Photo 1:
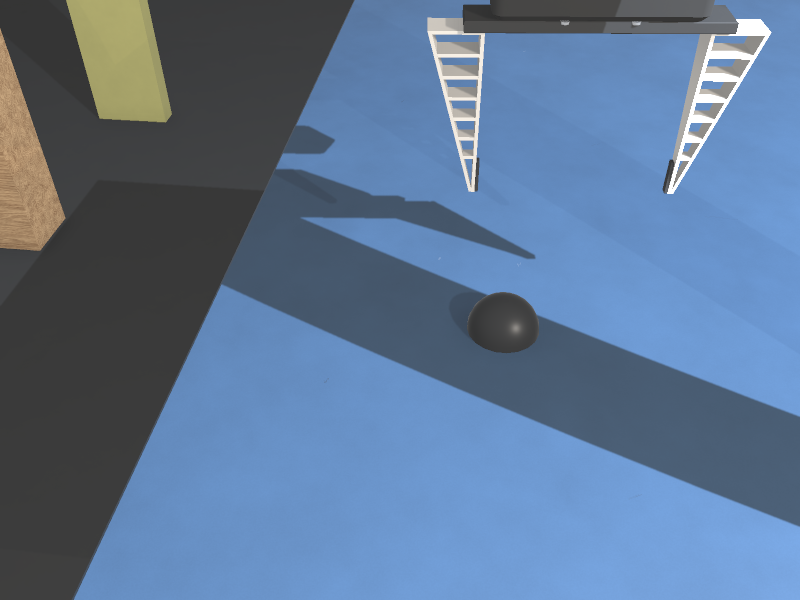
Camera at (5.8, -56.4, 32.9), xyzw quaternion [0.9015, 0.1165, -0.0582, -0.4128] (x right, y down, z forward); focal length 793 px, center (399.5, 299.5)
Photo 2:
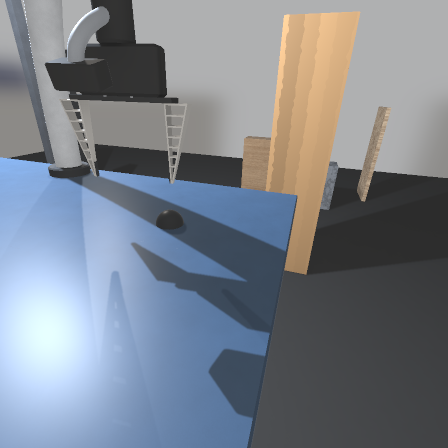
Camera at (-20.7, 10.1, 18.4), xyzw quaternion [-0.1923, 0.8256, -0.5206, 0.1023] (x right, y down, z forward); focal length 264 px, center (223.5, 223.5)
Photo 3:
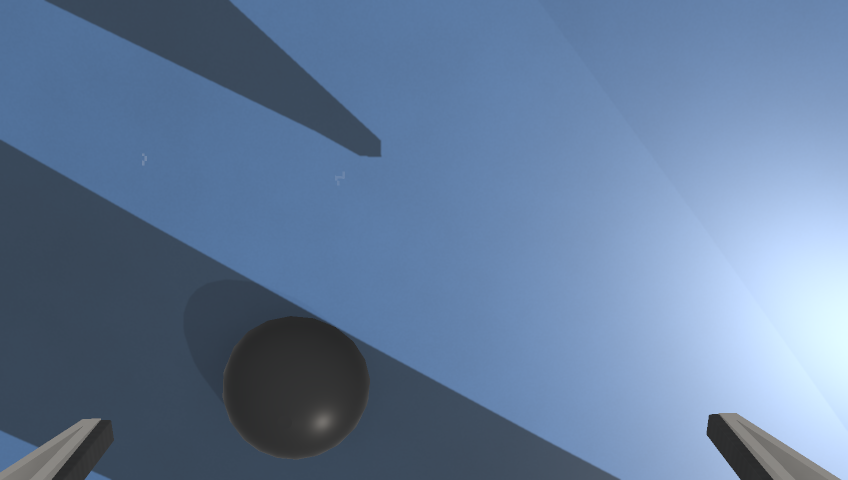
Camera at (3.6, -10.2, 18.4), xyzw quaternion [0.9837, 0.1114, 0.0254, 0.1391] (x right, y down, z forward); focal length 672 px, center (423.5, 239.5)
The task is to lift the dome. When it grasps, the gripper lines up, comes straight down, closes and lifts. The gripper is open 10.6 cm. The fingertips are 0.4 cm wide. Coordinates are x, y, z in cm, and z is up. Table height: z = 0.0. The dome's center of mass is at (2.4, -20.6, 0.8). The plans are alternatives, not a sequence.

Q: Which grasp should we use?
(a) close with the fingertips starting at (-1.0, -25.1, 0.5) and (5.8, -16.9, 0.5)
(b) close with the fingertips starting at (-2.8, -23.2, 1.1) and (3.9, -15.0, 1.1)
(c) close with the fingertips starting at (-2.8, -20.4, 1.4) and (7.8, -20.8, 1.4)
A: (a)
